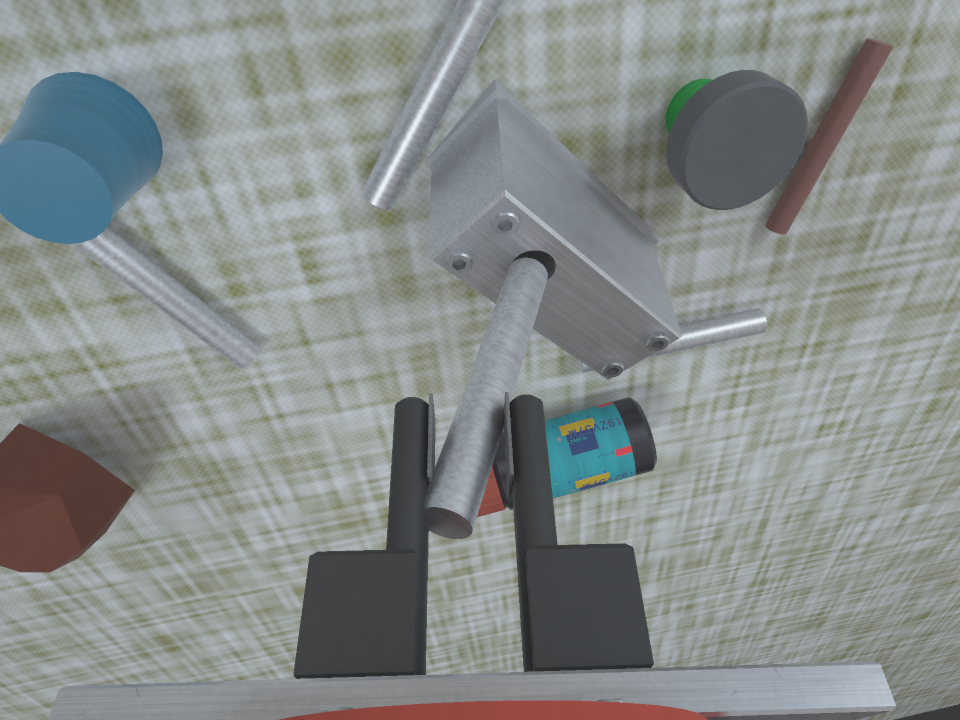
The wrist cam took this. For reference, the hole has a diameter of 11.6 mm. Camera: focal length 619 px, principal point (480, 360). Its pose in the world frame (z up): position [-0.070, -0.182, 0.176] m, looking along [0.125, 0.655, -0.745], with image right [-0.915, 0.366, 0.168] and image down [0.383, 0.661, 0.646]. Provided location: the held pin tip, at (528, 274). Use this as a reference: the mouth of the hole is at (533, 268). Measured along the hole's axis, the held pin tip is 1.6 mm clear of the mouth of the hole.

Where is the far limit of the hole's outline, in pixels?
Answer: (535, 284)
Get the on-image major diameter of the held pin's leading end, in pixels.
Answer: 39
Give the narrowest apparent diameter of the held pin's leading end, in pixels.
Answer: 31
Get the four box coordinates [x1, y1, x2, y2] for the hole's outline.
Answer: [510, 250, 555, 285]
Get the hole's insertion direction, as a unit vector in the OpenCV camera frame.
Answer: [-0.03, -0.76, 0.65]
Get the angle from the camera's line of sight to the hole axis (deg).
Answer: 42
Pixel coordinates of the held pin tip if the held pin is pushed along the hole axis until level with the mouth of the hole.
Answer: (527, 269)
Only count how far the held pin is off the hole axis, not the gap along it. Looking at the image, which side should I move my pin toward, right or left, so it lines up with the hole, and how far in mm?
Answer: Right, 1.4 mm
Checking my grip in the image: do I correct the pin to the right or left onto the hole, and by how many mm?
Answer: Right, 1.4 mm
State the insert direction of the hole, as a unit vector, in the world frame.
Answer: [-0.18, -0.09, -0.98]
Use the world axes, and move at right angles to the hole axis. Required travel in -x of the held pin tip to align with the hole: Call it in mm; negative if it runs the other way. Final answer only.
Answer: 1.4
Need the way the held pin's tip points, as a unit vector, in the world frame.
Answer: [-0.41, 0.08, -0.91]
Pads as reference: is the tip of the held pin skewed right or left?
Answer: right
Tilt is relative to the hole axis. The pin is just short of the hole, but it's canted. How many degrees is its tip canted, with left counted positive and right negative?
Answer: -15°
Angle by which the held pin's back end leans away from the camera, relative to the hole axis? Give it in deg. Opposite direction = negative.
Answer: -6
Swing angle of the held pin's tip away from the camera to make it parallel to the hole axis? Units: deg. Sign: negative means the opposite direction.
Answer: -6
